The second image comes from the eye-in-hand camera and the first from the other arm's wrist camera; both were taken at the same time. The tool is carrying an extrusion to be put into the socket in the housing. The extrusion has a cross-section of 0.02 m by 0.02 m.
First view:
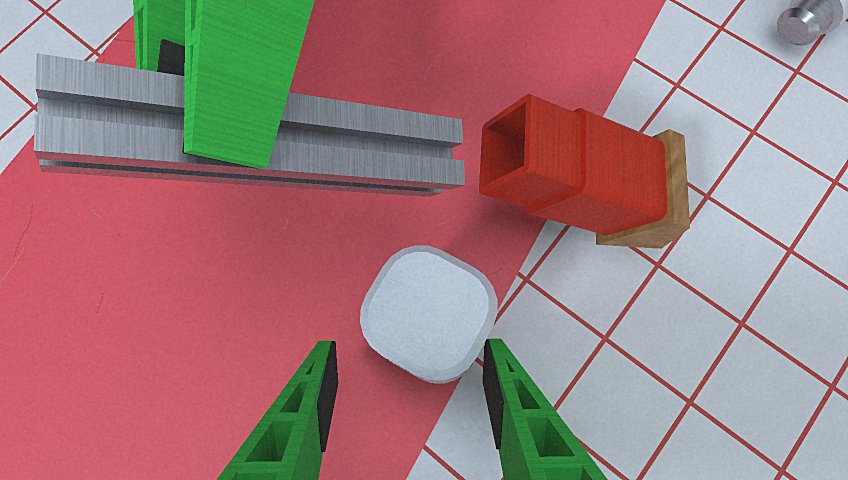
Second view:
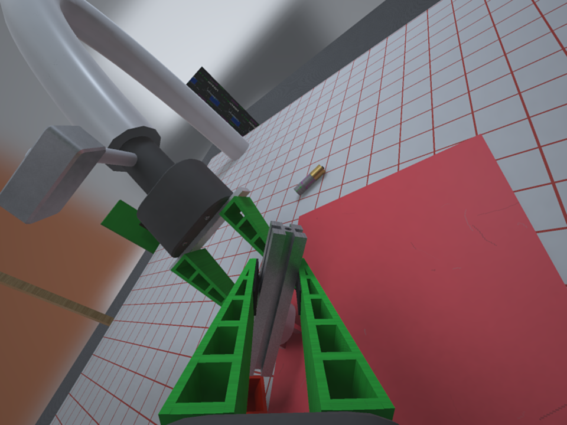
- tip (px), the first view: (445,159)
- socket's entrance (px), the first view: (503,145)
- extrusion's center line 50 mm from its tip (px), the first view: (287,142)
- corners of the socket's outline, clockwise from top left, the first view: (486,128), (525,101), (524,165), (483,186)
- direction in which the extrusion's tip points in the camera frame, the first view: [0.86, 0.01, 0.51]
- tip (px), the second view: (256,363)
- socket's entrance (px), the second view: (247,394)
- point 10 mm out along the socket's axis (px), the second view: (250,386)
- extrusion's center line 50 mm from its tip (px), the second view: (270,304)
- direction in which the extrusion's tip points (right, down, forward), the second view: [-0.21, 0.94, 0.27]
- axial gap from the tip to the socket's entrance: 19.9 mm
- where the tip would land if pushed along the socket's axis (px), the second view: (250,380)
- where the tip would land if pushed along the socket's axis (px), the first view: (497,175)
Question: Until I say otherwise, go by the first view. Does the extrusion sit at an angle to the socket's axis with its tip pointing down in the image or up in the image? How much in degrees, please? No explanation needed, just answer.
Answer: up, 9°
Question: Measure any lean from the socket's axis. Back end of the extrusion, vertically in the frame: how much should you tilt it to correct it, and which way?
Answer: 9°, up
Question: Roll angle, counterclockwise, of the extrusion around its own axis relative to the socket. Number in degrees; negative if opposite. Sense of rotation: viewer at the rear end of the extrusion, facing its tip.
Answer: -6
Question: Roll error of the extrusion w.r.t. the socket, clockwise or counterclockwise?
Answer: clockwise
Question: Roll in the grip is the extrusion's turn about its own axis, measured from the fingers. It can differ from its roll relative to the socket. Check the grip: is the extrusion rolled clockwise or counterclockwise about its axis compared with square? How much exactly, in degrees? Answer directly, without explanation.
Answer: counterclockwise, 6°
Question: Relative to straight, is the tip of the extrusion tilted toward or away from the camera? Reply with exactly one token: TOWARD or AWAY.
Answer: AWAY
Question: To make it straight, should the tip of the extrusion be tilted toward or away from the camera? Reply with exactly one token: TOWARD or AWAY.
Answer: TOWARD
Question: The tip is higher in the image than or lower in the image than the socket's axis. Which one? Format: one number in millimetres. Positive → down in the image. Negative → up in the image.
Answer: 10.0
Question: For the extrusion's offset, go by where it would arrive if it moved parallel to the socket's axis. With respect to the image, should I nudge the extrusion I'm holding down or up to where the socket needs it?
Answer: up
